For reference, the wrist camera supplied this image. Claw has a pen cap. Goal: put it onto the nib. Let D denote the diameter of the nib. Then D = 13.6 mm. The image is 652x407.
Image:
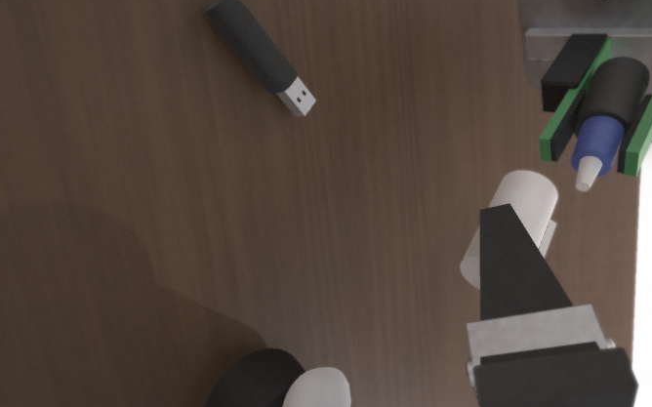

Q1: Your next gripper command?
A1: Swing the pen cap's back end 4 degrees away from the viewer, pivoting on its leading end. Move the pen cap 14.8 mm to the right and 5.8 mm toward the viewer. Then slide it straight on.
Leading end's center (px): (528, 190)
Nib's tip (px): (582, 186)
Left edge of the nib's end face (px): (575, 184)
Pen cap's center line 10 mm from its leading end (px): (519, 211)
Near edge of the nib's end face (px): (584, 182)
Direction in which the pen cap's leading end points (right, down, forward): [0.49, -0.70, 0.52]
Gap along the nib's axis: 3.5 mm
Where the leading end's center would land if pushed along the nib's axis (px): (531, 183)
